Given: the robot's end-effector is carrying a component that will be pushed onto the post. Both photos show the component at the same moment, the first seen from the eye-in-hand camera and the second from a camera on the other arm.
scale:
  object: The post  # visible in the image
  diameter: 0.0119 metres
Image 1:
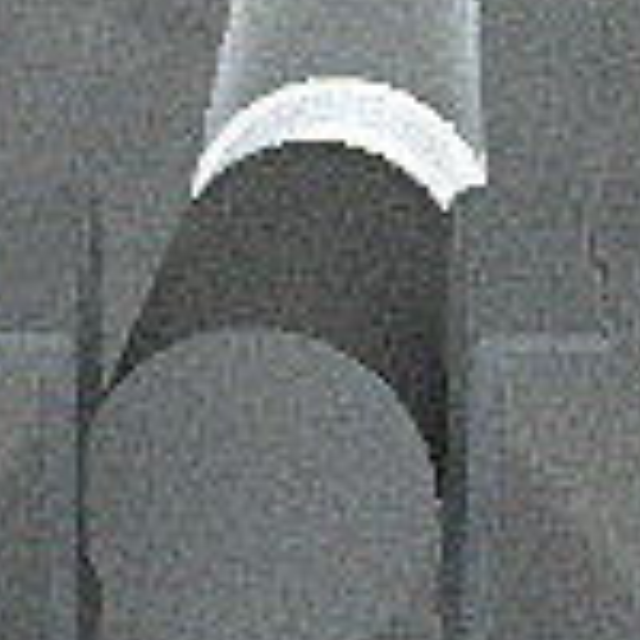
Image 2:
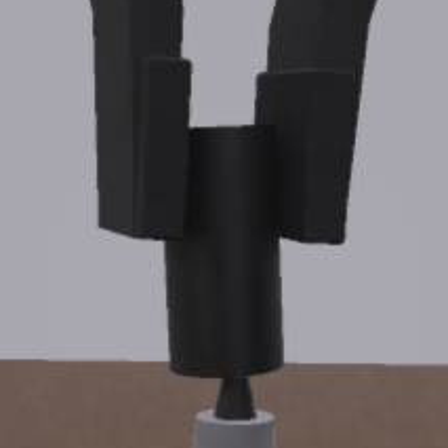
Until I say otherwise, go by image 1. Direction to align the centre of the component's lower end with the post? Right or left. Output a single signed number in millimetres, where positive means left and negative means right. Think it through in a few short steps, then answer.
Leading end at (317, 285), post at (333, 303)
Gap along the axis ≈ 1.0 mm
Pushed straight on, it lands at (317, 280)
Its miss has a component of 17.2 px left
Scale that way ≈ 19.39 px/mm
Offset = 17.2 / 19.39 = 0.9 mm
Answer: -0.9

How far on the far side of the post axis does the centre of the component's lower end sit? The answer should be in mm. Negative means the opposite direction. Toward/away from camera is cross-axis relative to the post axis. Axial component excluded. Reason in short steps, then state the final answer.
Image 1: leading end at (317, 285), post at (333, 303)
Image 2: leading end at (227, 367), post at (235, 376)
Let g be the gap along the axis, d the offset away from image 1's camera, and s the offset to the right in image 1
s ≈ -0.9 mm
In image 1 it looks -0.9 mm out along the axis: 0.3 g + 0.95 d + 0.01 s = -0.9
In image 2 it looks 1.1 mm out along the axis: 0.98 g - 0.17 d + 0.05 s = 1.1
Solving: g = 1.0 mm, d = -1.2 mm
Answer: -1.2

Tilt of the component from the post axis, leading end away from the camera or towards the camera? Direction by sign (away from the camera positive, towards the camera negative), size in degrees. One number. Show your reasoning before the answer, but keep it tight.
Leading end at (317, 285)
30 mm back along its center line: (261, 482)
If it were straight, that would be at (299, 490)
The difference has a component of 5.0 px towards the camera
At about 21.46 px/mm, that's 5.0 / 21.46 = 0.2 mm
Its back end leans asin(0.2 / 30) = 0° that way
Answer: 0

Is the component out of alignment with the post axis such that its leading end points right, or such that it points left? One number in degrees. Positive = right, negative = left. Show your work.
Leading end at (317, 285)
30 mm back along its center line: (261, 482)
If it were straight, that would be at (299, 490)
The difference has a component of 39.1 px left
At about 22.89 px/mm, that's 39.1 / 22.89 = 1.7 mm
Its back end leans asin(1.7 / 30) = 3° that way, so its leading end points right
Answer: 3
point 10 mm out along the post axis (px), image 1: (328, 365)
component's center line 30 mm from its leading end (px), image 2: (217, 145)
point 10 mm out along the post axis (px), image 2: (236, 302)
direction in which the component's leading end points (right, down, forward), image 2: [0.04, 0.99, 0.12]
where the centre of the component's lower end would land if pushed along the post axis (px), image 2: (227, 374)

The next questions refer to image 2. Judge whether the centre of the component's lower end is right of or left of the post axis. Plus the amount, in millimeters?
left, 1.2 mm
